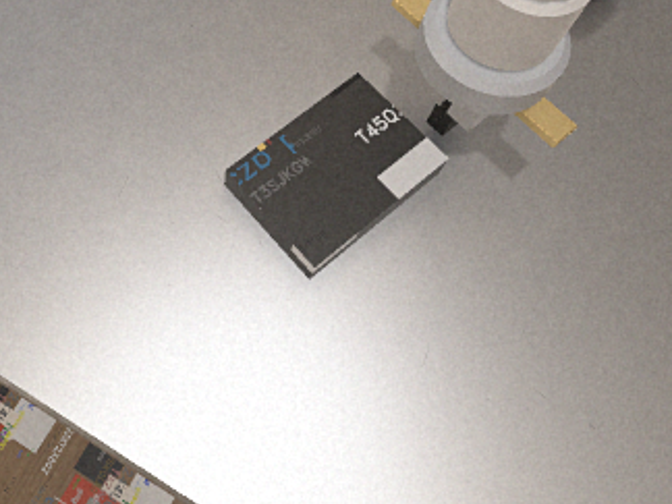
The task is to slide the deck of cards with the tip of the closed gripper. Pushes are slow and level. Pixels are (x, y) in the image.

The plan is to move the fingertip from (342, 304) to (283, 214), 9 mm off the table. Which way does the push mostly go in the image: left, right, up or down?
up

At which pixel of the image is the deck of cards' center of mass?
(334, 171)

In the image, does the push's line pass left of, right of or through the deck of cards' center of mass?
Left of it

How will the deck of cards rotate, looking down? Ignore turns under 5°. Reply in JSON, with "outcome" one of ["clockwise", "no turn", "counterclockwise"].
{"outcome": "clockwise"}
